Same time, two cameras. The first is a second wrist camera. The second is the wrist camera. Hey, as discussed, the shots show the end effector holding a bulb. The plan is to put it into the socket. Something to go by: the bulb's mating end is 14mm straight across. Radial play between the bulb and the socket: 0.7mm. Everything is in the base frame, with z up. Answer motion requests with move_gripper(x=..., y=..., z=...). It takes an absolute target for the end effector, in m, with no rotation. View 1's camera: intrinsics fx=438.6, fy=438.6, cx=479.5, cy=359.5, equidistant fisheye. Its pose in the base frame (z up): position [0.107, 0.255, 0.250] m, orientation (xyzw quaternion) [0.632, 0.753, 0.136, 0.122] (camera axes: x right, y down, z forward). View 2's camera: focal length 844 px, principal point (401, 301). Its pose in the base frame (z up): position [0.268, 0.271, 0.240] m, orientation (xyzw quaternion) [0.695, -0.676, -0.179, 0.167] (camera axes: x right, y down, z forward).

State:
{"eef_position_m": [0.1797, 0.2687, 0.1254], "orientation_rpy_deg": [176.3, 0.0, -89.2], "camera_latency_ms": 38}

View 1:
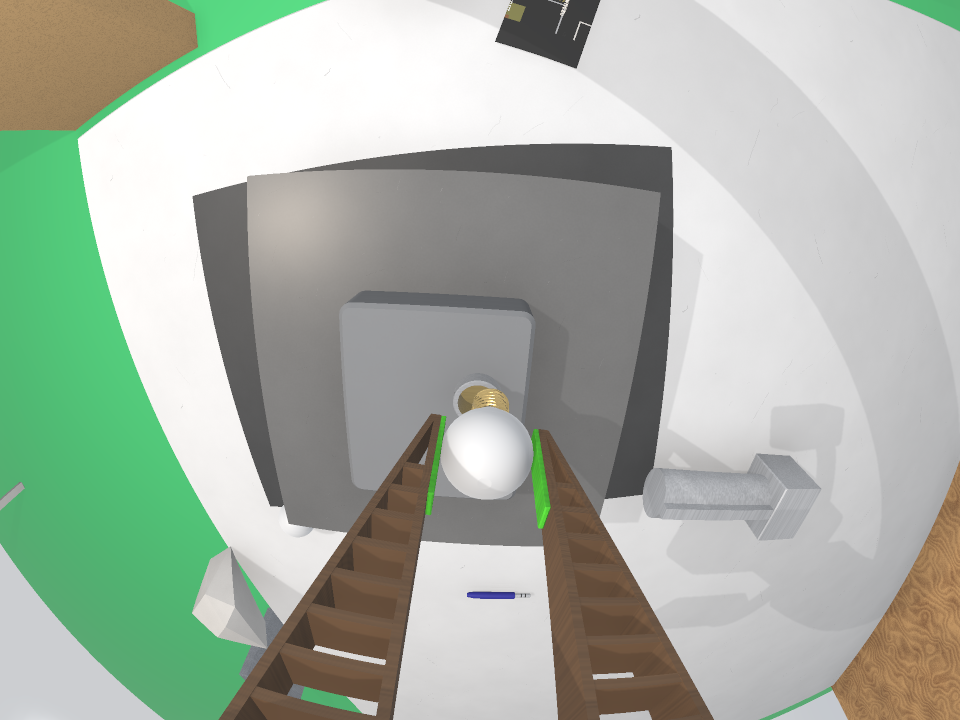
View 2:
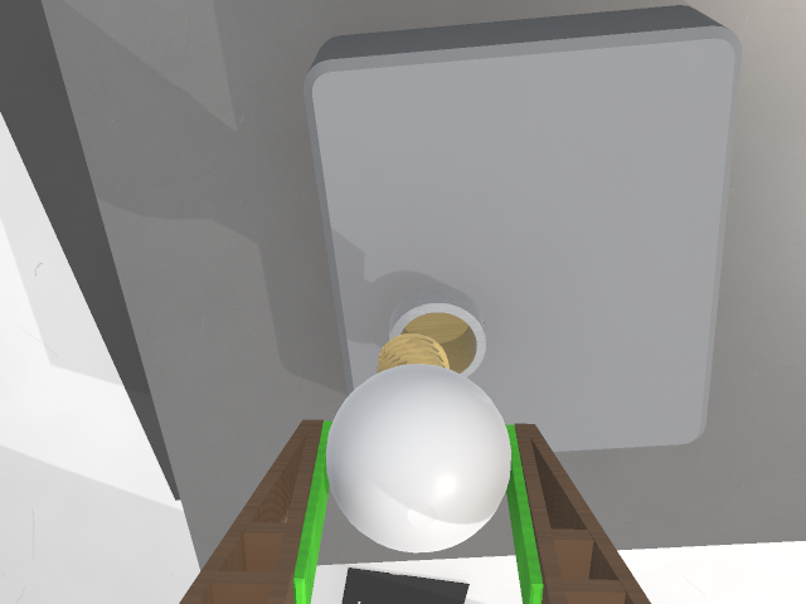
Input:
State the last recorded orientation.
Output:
[176.3, 0.0, -89.2]

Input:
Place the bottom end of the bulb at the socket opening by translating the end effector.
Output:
move_gripper(x=0.1819, y=0.2640, z=0.1228)
